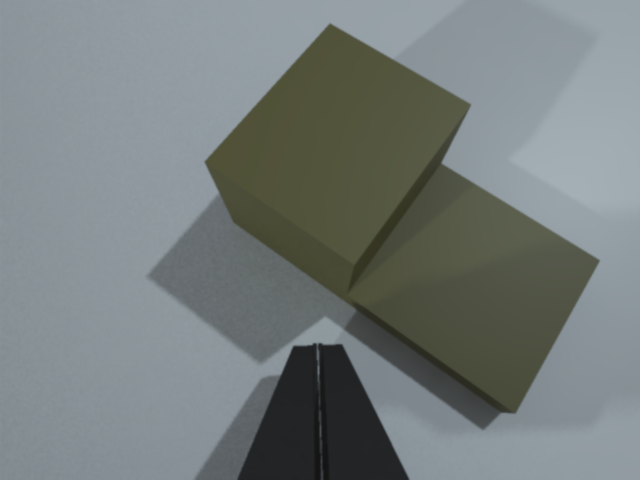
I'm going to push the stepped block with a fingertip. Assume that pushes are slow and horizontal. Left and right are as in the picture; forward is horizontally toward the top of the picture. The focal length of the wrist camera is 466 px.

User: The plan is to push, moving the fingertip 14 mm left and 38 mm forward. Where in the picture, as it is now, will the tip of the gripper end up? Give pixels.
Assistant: [269, 219]

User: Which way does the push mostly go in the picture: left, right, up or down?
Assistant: up

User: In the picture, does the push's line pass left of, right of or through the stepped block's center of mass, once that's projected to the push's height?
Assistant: Left of it

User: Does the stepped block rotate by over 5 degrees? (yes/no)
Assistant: yes
